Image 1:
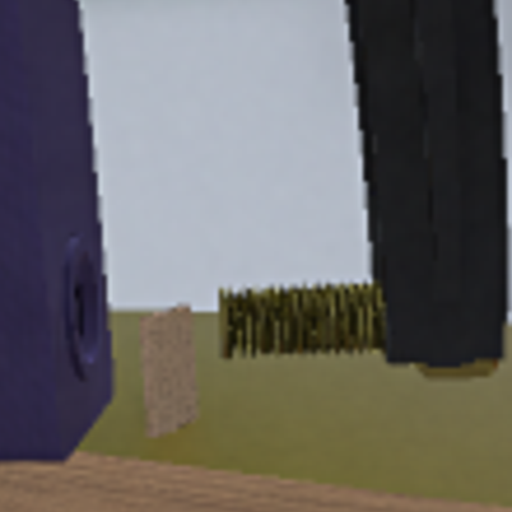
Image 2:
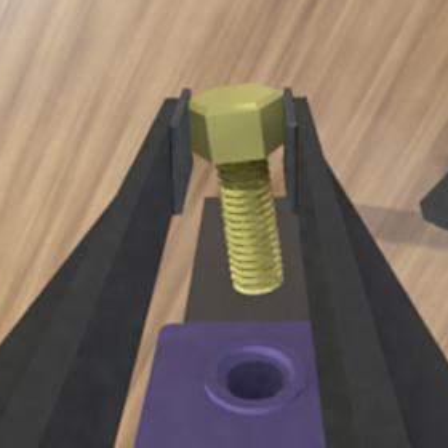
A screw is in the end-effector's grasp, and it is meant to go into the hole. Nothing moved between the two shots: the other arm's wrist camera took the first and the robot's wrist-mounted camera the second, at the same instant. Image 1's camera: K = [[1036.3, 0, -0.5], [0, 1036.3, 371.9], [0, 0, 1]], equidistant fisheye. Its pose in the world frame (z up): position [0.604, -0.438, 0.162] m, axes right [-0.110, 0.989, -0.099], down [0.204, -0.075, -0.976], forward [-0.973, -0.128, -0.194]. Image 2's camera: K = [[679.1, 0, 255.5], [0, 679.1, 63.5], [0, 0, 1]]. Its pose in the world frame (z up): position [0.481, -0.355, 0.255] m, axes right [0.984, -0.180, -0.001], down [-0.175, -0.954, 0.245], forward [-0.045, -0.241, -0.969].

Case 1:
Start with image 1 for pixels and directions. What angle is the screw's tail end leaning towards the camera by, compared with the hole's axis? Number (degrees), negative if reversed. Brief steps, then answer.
If it were straight, the screw would be seen about 85° from end-on
It's seen about 92° from end-on
Its tail end leans 92 - 85 = 7° away from the camera, so its leading end points towards the camera
Answer: -7
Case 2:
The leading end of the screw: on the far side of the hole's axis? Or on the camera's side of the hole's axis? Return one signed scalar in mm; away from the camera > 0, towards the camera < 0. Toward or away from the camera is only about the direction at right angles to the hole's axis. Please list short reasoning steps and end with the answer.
Image 1: leading end at (220, 323), hole at (88, 307)
Image 2: leading end at (258, 280), hole at (254, 371)
Let g be the gap along the axis, d the offset away from image 1's camera, and s the offset downward in image 1
s ≈ 3.0 mm
In image 1 it looks 17.4 mm out along the axis: 0.98 g + 0.21 d = 17.4
In image 2 it looks 0.9 mm across the axis (right is positive): -0.99 d + 0.16 s = 0.9
Solving: g = 17.8 mm, d = -0.4 mm
Answer: -0.4
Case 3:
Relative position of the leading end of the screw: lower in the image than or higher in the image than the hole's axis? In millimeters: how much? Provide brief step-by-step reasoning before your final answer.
Leading end at (220, 323), hole at (88, 307)
Gap along the axis ≈ 17.9 mm
Pushed straight in, it lands at (88, 329)
Its miss has a component of 22.0 px down in the image
Scale that way ≈ 7.37 px/mm
Offset = 22.0 / 7.37 = 3.0 mm
Answer: Lower, 3.0 mm
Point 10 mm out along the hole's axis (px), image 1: (160, 303)
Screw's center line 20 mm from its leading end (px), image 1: (368, 317)
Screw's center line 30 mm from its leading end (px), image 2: (238, 132)
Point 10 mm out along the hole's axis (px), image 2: (254, 326)
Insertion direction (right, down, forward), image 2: [0.01, 0.97, 0.25]
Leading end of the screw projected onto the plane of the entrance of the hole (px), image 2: (259, 361)
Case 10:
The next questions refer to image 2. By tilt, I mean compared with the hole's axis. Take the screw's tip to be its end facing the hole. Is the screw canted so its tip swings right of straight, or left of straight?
Right
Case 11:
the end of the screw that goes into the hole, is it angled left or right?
right
